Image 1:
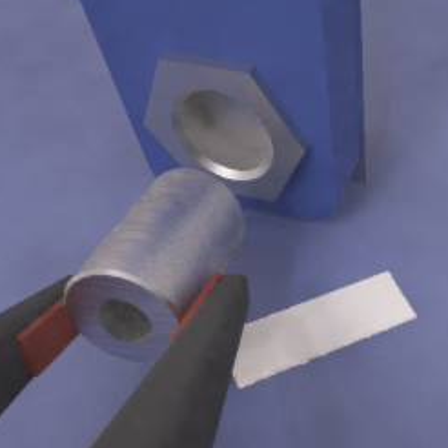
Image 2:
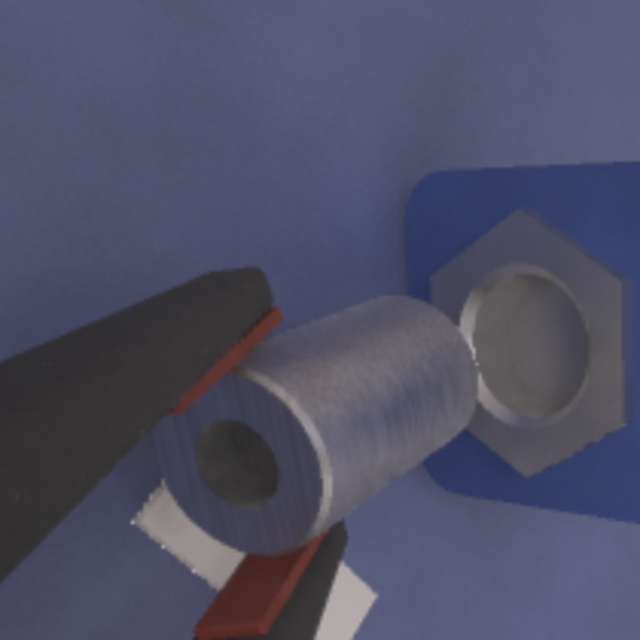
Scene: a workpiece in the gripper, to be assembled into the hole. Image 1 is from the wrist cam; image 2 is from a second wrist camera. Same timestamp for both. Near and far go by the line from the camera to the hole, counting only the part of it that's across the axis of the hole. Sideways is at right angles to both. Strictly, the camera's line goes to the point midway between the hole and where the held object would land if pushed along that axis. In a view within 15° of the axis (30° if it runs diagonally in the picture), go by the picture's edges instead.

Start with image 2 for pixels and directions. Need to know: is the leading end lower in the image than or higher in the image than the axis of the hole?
lower

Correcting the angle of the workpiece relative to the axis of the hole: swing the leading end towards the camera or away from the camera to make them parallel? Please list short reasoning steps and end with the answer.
If it were straight, the workpiece would be seen about 44° from end-on
It's seen about 33° from end-on
Its rear end leans 44 - 33 = 11° towards the camera, so its leading end points away from the camera
Final answer: towards

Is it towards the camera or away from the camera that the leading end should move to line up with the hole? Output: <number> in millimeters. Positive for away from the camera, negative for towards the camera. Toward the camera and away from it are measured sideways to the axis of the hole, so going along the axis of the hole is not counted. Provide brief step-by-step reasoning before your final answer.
Image 2: leading end at (406,374), hole at (522,347)
Image 1: leading end at (196,214), hole at (222,137)
Let g be the gap along the axis, d the offset away from image 2's camera, and s the offset downward in image 2
s ≈ 1.3 mm
In image 2 it looks 20.7 mm out along the axis: 0.6 g + 0.8 d = 20.7
In image 1 it looks 5.4 mm across the axis (right is positive): 0.74 d + 0.67 s = 5.4
Solving: g = 26.3 mm, d = 6.1 mm
Final answer: -6.1

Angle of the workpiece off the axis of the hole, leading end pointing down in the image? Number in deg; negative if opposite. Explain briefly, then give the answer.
Leading end at (406,374)
30 mm back along its center line: (306,427)
If it were straight, that would be at (265,398)
The difference has a component of 35.6 px down in the image
At about 6.85 px/mm, that's 35.6 / 6.85 = 5.2 mm
Its rear end leans asin(5.2 / 30) = 10° that way, so its leading end points up in the image
Final answer: -10

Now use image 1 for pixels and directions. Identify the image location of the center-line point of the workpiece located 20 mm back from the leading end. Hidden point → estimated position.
(169,254)

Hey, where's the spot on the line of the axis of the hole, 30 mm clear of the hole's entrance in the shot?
(176,206)

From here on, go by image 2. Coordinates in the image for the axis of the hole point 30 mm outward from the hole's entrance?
(415,364)

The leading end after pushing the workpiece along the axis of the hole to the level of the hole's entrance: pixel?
(499,358)

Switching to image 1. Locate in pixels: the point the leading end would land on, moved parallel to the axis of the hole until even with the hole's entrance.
(233,154)
